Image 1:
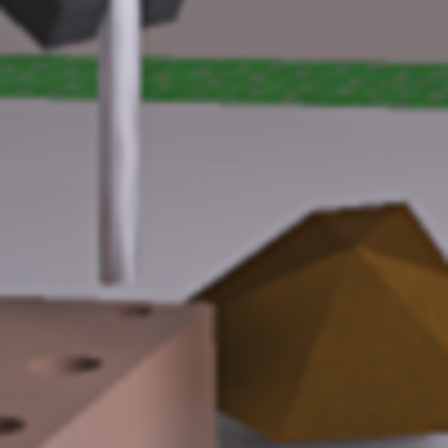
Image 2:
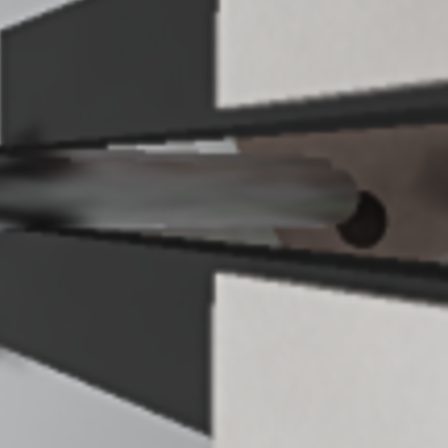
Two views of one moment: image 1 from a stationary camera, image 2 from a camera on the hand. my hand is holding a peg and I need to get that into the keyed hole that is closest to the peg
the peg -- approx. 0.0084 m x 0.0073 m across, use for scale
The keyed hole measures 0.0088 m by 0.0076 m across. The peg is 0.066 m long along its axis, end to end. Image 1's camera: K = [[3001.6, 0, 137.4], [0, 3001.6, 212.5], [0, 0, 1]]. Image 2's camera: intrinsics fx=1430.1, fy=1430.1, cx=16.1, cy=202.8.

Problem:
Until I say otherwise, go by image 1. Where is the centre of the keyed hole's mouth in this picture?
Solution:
(132,312)
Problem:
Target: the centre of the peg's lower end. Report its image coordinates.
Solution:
(118,278)
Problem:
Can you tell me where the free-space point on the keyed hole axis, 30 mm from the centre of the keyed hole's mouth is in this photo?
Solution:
(128,147)
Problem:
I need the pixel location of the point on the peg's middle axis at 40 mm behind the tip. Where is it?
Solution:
(118,60)
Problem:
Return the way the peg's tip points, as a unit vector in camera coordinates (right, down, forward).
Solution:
[0.00, 0.96, 0.29]
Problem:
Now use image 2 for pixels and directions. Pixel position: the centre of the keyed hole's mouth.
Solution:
(361,220)
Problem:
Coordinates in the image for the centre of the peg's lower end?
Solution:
(334,196)
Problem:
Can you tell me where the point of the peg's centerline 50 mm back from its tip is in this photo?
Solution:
(40,193)
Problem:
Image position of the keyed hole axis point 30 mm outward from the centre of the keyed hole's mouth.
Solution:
(225,233)
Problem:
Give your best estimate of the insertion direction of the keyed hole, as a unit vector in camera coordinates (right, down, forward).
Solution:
[0.69, -0.04, 0.72]
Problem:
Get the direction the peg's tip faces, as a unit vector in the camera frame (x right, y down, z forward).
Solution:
[0.75, 0.00, 0.66]
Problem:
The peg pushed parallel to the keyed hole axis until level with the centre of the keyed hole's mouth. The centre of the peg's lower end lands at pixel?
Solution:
(361,193)
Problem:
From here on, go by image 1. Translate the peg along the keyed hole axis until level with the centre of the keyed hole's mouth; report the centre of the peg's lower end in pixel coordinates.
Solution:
(119,315)
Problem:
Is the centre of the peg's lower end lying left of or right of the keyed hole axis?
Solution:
Left
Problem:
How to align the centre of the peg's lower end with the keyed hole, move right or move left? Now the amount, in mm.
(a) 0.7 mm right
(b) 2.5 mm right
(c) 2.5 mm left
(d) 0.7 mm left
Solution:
b
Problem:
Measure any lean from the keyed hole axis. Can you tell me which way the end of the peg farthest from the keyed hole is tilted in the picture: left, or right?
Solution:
Right
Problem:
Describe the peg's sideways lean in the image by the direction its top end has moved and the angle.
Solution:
Right, 2°
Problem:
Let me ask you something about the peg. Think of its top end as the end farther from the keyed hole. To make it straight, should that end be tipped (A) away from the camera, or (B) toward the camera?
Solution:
A
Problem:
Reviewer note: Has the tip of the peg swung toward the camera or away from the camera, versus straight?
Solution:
The tip has swung 5° away from the camera.
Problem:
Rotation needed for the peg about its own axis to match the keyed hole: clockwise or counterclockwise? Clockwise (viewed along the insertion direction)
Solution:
Counterclockwise
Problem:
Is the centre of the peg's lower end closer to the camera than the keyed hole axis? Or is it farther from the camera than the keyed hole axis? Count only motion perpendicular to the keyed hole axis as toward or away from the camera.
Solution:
Closer
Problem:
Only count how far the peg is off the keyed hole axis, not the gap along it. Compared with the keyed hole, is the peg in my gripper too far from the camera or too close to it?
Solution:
It's too close to the camera.
